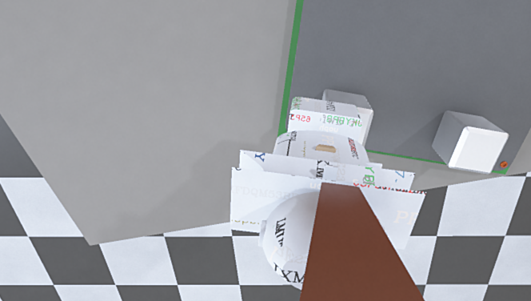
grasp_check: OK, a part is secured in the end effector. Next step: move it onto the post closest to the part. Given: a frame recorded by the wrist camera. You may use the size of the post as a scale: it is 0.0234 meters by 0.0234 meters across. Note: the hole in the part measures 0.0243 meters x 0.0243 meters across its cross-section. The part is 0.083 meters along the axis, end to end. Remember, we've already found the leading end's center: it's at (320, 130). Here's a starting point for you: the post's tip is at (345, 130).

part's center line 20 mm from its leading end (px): (321, 149)
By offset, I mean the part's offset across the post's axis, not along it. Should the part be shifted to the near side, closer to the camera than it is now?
No
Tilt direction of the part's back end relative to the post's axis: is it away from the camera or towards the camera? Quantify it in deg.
1 deg away
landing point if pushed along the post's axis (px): (320, 126)
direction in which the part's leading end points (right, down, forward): [0.00, -0.46, 0.89]
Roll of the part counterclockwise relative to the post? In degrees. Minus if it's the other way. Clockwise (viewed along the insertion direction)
+2
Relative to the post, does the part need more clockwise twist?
Yes.
